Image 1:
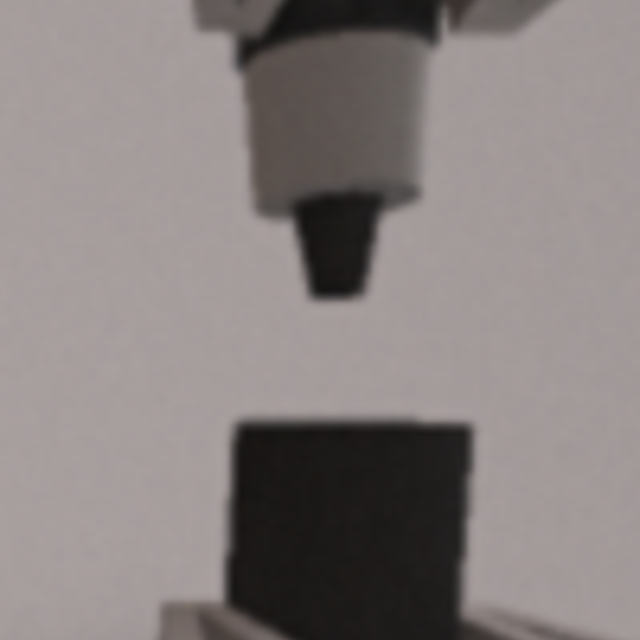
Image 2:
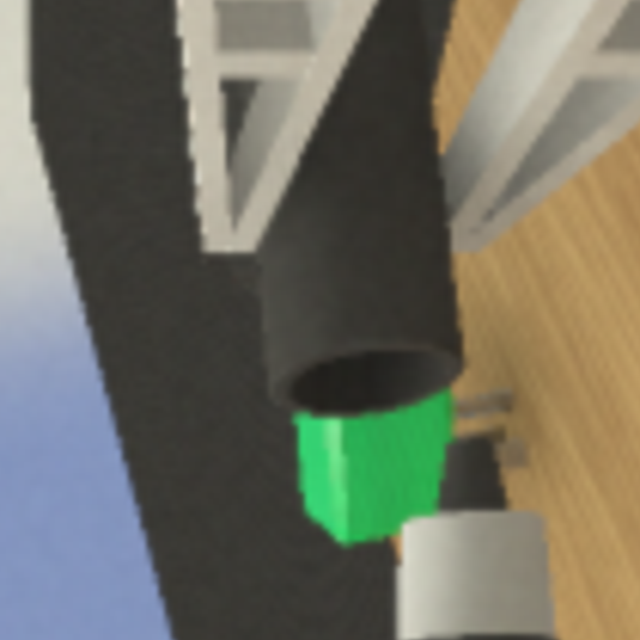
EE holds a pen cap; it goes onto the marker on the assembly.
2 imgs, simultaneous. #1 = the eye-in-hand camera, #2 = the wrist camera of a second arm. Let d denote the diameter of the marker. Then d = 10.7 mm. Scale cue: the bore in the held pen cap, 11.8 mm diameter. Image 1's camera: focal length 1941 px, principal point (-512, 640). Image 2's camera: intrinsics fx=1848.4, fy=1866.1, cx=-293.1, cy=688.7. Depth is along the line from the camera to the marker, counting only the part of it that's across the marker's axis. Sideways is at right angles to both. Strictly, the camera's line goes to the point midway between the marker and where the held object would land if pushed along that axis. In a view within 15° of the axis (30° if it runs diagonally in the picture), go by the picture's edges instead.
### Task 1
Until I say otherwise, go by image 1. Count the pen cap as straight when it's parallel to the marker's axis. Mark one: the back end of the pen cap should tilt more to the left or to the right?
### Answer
right
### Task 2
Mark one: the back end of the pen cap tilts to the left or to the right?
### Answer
left
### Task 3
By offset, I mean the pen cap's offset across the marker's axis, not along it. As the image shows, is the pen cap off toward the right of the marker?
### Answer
Yes
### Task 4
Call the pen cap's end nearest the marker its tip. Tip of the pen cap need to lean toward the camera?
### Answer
No
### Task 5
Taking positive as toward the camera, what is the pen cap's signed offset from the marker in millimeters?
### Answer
-9.4 mm
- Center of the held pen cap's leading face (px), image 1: (351, 422)
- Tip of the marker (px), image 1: (337, 295)
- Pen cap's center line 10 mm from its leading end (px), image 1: (341, 573)
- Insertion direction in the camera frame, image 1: [0.01, -1.00, 0.04]
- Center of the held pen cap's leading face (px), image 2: (366, 382)
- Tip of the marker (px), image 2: (470, 442)
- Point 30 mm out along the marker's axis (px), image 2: (457, 42)
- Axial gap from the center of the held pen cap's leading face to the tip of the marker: 6.5 mm
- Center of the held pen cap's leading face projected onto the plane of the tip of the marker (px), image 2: (368, 465)
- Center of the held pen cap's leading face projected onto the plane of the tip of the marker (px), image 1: (350, 324)
